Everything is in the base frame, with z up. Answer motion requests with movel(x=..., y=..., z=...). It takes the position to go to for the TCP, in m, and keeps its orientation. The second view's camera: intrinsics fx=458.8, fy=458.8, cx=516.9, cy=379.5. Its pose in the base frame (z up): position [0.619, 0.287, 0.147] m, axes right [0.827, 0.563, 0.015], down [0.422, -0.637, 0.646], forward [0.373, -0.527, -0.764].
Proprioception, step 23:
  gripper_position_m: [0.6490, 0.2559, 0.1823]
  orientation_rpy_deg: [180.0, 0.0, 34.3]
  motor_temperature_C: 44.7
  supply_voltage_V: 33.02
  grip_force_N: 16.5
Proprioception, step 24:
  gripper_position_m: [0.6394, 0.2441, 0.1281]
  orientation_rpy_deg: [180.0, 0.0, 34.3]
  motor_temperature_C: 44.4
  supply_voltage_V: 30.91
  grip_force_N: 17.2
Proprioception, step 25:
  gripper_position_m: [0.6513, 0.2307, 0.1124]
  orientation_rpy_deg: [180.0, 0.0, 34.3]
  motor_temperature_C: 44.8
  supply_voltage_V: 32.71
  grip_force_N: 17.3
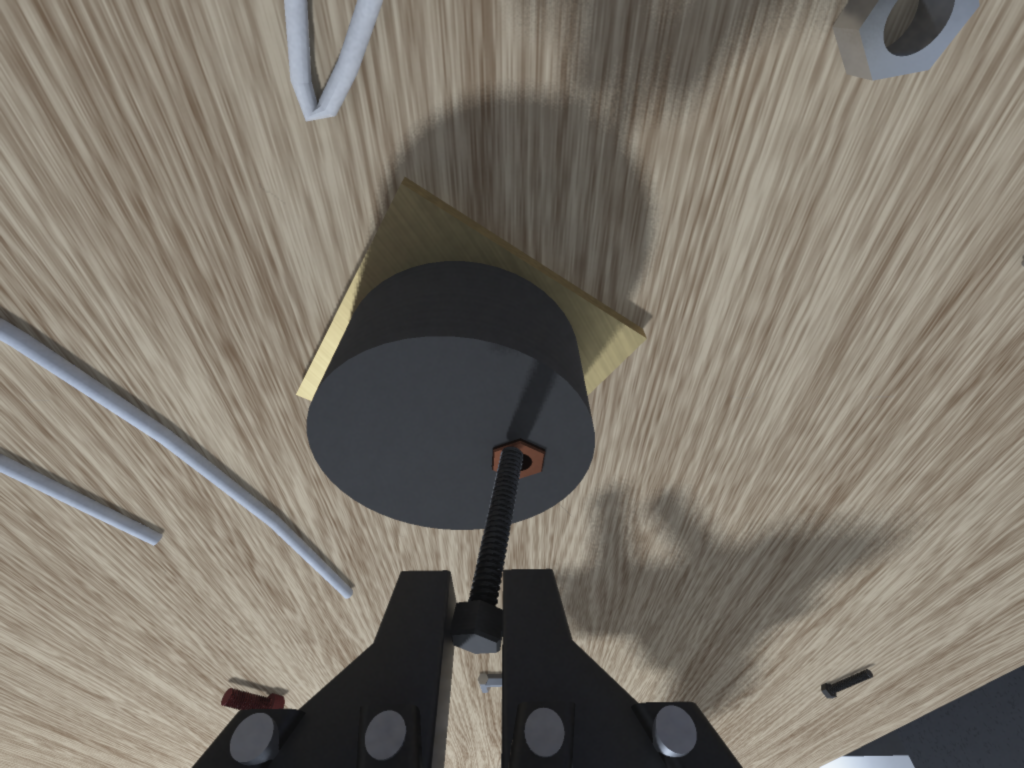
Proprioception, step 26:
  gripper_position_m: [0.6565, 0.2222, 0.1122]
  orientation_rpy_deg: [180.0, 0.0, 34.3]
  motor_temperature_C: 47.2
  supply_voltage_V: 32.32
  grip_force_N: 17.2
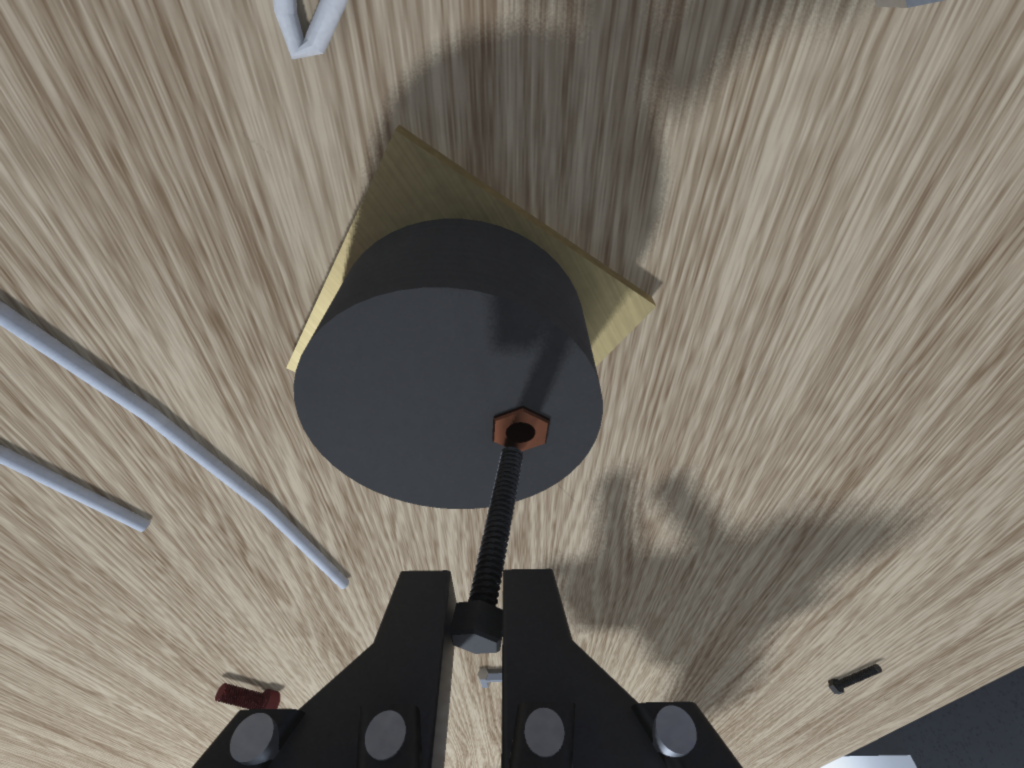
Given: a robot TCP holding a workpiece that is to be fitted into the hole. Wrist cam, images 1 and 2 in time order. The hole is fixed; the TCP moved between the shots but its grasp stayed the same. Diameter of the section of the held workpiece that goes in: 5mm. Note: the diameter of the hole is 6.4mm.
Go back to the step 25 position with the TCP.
movel(x=0.6513, y=0.2307, z=0.1124)
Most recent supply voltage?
32.32 V
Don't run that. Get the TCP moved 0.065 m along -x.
movel(x=0.5915, y=0.2222, z=0.1122)
